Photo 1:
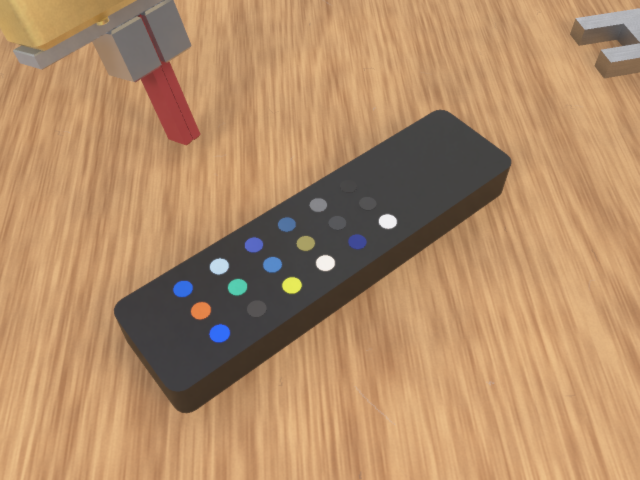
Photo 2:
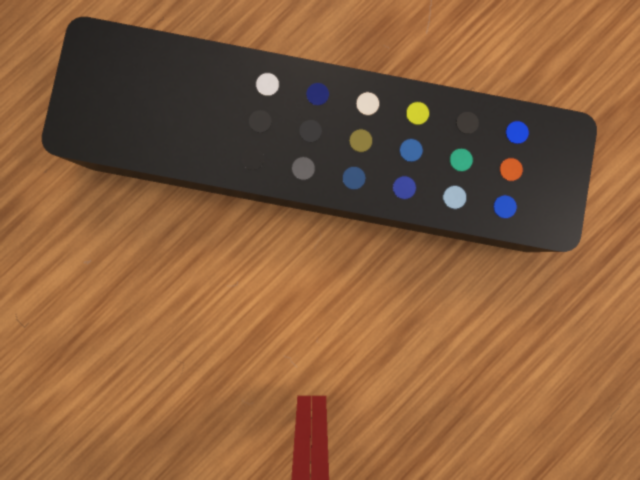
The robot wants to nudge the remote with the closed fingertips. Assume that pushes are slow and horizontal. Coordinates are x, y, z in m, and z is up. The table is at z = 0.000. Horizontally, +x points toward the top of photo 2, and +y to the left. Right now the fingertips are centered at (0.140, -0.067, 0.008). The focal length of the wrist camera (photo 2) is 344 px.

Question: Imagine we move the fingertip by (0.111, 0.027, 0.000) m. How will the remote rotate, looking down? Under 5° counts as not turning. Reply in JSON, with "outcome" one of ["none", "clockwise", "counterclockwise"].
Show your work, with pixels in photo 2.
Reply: The push goes from (311, 409) to (232, 80).
In photo 2, it goes mostly up.
The center of mass is at (322, 143).
The push's line passes left of the center of mass.
Pushing up, left of the center of mass, turns it clockwise.
Answer: {"outcome": "clockwise"}
